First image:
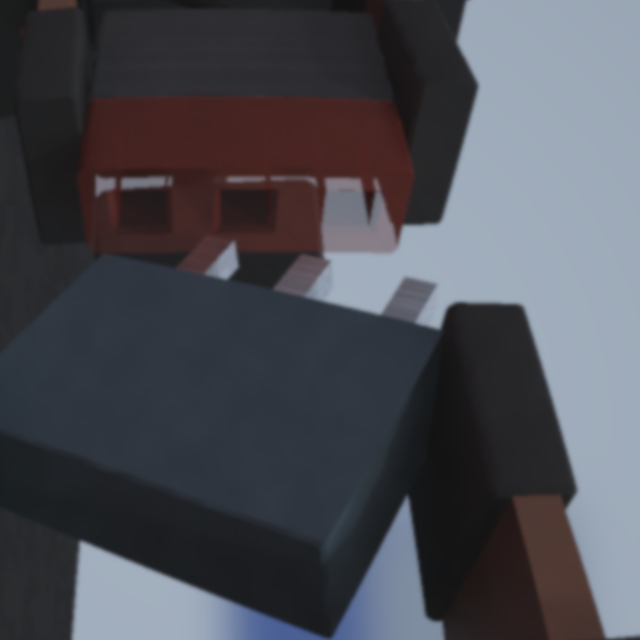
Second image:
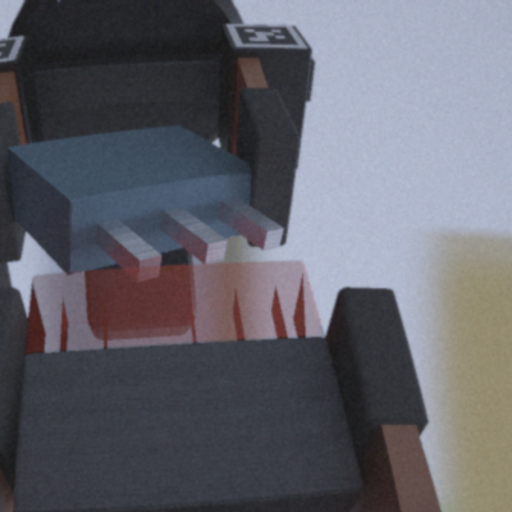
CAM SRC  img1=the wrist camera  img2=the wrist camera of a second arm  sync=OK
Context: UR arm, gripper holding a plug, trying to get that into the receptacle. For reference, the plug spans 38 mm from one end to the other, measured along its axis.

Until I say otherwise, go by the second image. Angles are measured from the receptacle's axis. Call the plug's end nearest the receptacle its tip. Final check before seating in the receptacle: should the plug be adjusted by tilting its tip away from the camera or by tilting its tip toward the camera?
It should be adjusted by tilting its tip 5° away from the camera.
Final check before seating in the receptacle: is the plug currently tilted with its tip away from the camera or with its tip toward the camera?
It is tilted with its tip 5° toward the camera.
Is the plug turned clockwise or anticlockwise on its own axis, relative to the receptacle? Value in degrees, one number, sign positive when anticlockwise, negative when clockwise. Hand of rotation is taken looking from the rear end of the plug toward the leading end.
+12
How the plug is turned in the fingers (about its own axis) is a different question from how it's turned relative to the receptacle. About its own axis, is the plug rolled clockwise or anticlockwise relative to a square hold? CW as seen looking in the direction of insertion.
Anticlockwise
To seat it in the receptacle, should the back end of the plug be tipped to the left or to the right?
right
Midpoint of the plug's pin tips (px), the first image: (317, 270)
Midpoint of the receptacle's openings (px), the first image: (245, 211)
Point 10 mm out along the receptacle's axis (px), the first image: (248, 276)
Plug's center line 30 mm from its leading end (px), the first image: (174, 457)
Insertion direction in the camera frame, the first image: [-0.03, -0.85, 0.52]
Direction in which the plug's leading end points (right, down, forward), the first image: [0.48, -0.66, 0.57]
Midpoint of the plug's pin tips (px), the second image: (216, 252)
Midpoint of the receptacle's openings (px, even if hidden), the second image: (169, 299)
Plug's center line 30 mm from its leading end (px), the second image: (116, 179)
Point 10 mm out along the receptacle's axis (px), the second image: (165, 251)
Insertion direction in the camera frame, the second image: [0.08, 0.82, -0.57]
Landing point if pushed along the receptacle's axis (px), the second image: (223, 293)
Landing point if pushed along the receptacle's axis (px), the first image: (310, 216)
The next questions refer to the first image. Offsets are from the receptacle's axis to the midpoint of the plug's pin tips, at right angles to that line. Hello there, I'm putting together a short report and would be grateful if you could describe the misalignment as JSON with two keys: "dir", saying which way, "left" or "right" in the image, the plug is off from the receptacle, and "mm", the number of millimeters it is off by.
{"dir": "right", "mm": 7.5}
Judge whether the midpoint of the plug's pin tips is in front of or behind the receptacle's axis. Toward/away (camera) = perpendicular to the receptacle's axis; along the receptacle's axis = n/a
Behind
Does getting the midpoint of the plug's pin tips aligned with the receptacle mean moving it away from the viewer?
No
